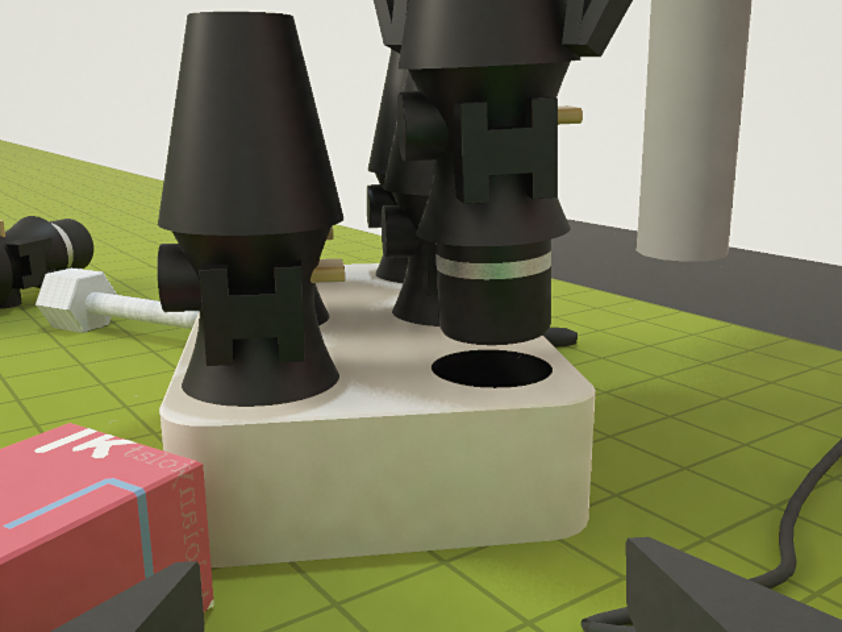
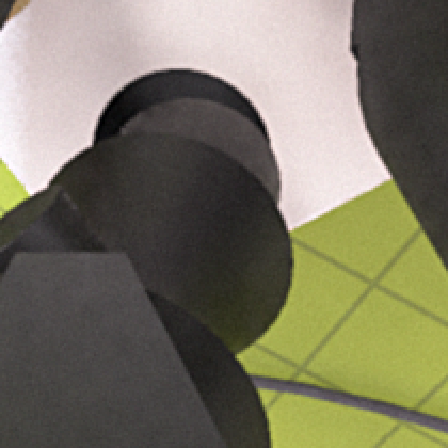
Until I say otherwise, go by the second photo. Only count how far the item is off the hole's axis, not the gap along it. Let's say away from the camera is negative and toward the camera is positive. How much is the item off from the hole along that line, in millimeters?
+1.4 mm

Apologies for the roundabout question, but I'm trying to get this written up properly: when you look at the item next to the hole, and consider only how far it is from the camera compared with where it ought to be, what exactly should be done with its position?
Move it farther from the camera

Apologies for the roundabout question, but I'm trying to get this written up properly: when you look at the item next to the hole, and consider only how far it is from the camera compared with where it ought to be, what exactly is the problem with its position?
It's too close to the camera

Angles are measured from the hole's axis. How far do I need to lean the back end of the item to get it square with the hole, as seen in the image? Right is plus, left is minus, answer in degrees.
3°

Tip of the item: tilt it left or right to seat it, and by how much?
Left by 3°

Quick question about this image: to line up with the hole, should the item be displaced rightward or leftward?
It should be displaced leftward.
